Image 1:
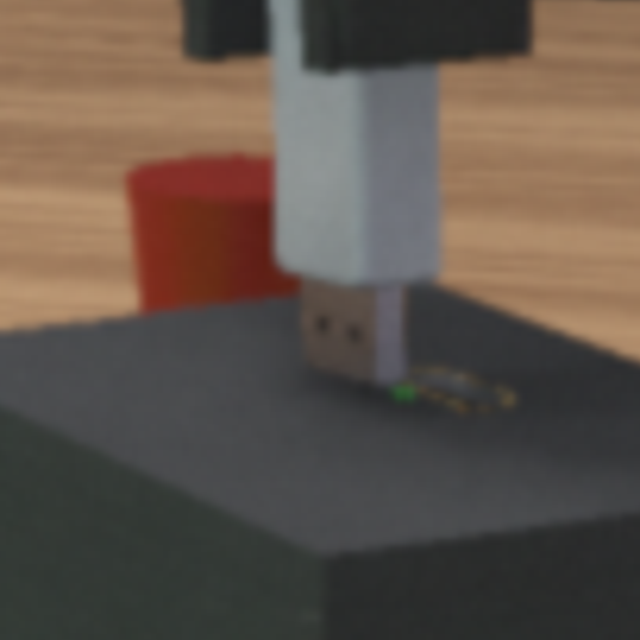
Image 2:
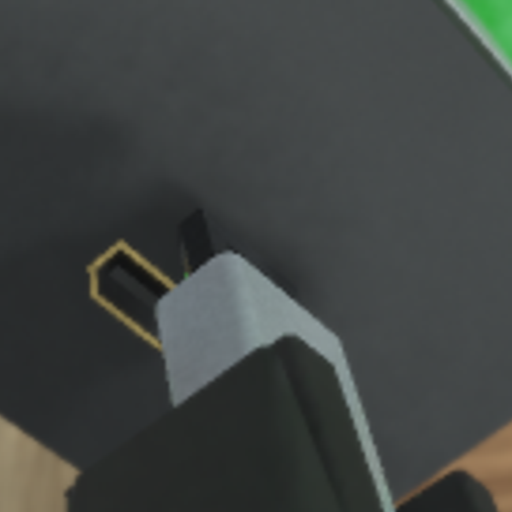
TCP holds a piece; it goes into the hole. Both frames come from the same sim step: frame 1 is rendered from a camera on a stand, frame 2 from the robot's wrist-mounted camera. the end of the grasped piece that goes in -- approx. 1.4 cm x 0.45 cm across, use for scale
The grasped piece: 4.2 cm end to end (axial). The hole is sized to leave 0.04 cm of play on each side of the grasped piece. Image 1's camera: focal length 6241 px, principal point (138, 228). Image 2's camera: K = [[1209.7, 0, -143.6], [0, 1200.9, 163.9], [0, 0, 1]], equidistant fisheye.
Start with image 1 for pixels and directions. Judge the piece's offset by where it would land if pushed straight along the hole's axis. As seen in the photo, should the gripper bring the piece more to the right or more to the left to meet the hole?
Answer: It should bring it more to the right.
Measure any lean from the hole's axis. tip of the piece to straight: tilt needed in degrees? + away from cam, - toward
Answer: +3°
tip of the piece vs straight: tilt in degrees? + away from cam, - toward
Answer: -3°
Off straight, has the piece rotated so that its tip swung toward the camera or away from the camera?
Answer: Toward the camera
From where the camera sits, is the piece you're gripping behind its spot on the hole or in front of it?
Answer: In front
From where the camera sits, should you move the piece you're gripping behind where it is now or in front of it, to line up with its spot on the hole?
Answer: Behind
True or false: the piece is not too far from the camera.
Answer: True
